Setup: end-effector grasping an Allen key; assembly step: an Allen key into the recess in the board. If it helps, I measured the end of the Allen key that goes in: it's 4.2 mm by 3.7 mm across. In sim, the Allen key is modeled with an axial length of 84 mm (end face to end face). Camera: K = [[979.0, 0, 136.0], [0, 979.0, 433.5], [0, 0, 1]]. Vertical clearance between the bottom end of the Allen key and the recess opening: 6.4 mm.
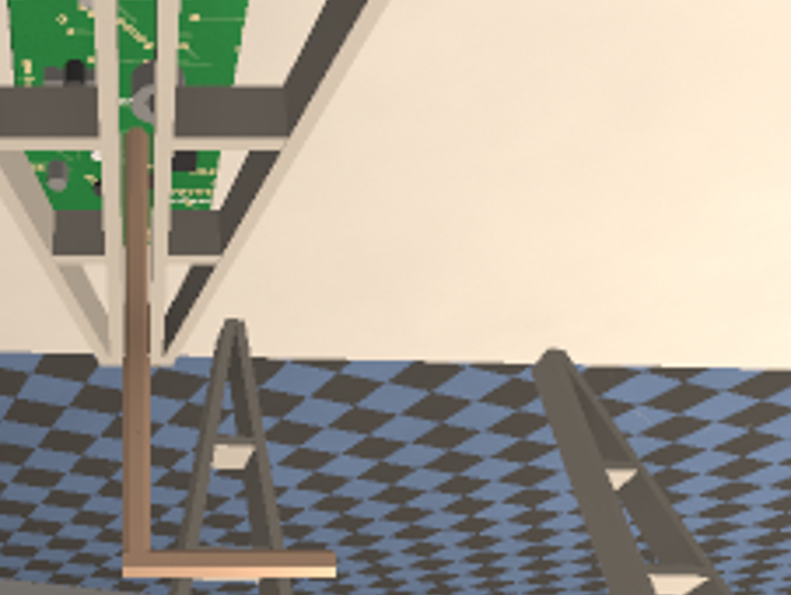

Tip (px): (136, 134)

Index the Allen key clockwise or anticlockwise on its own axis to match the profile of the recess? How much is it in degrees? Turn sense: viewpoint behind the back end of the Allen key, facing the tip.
Unclear from this view: probably between 43.0° clockwise and 6.0° anticlockwise. I'd look again from closer, or from another side.
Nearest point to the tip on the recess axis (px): (158, 131)

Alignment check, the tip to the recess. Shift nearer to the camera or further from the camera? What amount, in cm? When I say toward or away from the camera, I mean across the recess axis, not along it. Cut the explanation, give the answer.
0.06 cm nearer

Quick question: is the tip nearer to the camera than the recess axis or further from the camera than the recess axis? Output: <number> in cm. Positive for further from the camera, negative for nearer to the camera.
0.06
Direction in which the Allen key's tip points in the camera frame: [0.00, -0.90, 0.44]

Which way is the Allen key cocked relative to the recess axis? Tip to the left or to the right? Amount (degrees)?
0.4° right
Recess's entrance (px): (158, 104)

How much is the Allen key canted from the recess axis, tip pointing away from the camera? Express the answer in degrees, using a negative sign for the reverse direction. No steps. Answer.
1.0

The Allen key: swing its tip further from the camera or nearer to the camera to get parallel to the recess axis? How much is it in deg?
1.0° nearer

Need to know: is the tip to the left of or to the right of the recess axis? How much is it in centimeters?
0.41 cm left

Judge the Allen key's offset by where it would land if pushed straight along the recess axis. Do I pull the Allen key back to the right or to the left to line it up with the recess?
right
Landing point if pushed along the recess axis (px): (136, 107)
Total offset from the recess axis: 0.41 cm
